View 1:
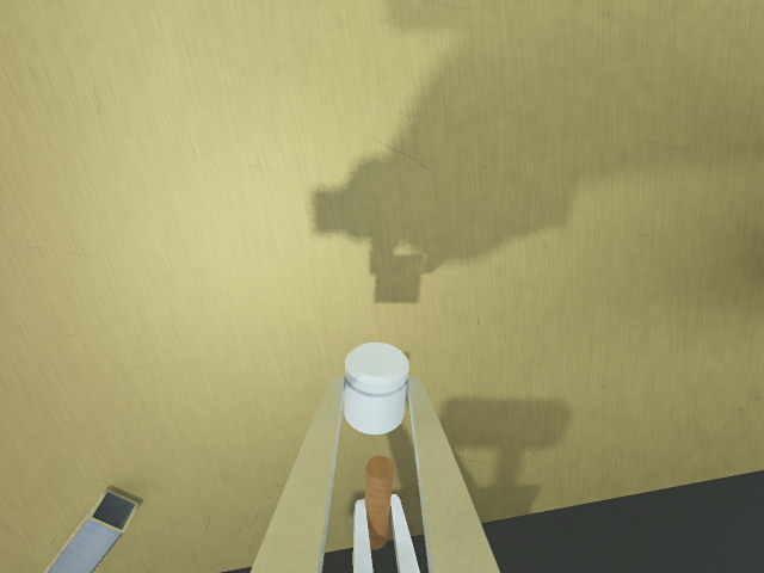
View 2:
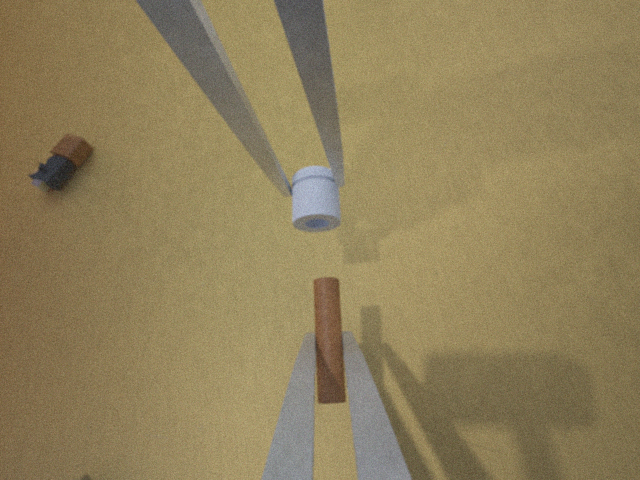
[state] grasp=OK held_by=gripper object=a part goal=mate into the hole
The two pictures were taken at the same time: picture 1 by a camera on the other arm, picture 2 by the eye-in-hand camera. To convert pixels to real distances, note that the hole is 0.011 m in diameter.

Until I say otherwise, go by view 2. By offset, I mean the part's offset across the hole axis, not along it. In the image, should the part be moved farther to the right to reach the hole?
No
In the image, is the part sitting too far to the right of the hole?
Yes
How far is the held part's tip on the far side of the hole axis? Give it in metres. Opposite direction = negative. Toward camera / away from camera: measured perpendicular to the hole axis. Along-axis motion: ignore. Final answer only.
-0.0035
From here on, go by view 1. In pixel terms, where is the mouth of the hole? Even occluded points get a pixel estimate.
[374, 411]
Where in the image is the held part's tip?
[380, 467]
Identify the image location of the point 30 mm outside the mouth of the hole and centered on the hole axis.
[370, 466]
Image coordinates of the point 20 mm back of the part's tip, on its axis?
[377, 499]
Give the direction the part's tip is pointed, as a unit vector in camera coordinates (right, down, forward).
[0.05, -0.87, -0.50]
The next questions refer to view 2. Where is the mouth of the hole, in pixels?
[316, 223]
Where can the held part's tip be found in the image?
[326, 280]
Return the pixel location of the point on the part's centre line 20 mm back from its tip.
[328, 329]
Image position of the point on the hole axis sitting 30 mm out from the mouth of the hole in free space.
[319, 290]
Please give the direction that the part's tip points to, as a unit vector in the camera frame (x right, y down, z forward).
[-0.04, -0.94, 0.34]
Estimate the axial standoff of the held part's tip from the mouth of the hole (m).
0.0266
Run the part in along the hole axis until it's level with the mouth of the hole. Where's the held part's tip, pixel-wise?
[323, 220]
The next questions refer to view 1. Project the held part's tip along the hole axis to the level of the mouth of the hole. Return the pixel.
[384, 417]
